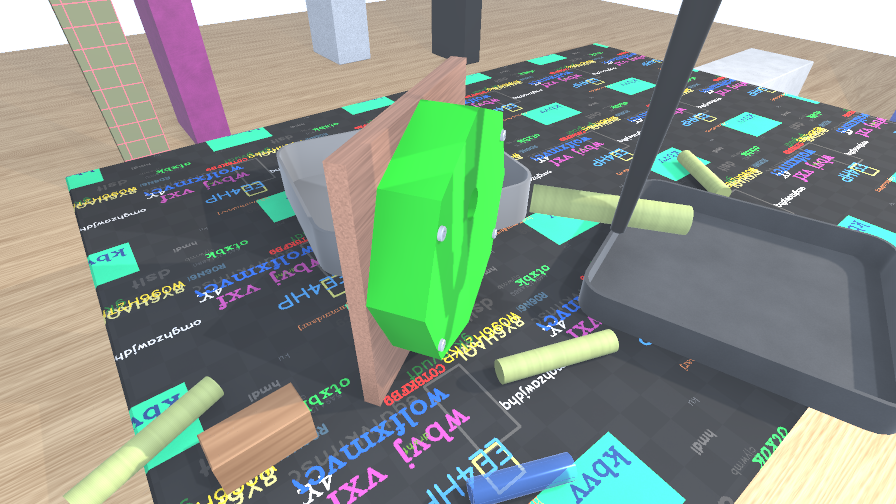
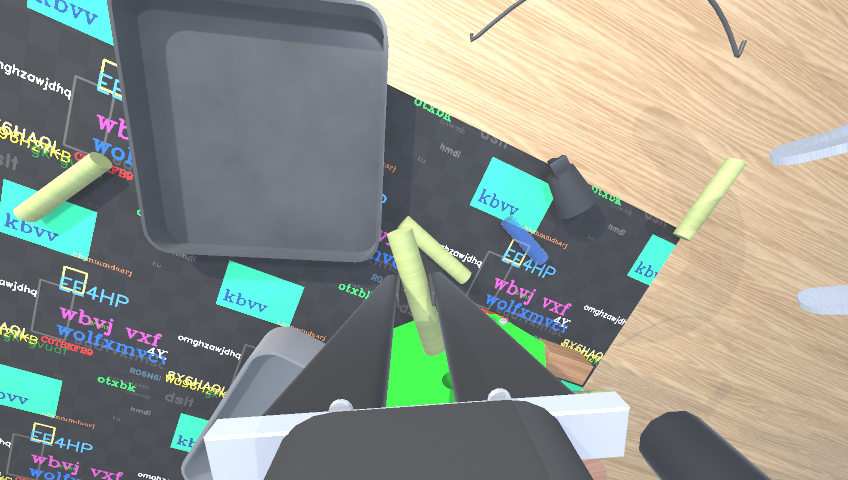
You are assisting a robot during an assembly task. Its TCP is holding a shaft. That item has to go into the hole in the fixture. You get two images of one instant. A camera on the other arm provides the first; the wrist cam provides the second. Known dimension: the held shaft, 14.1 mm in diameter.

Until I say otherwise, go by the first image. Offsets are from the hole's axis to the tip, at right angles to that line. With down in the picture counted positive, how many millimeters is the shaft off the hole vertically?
-9 mm
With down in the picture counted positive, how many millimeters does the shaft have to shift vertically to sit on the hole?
9 mm
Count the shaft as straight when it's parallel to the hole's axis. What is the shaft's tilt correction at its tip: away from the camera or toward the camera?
The tip needs 7° away from the camera.
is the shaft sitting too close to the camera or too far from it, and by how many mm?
too far from the camera, 6 mm
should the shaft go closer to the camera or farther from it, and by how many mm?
closer to the camera, 6 mm
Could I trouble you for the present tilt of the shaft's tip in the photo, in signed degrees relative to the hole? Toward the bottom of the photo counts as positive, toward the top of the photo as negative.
+2°
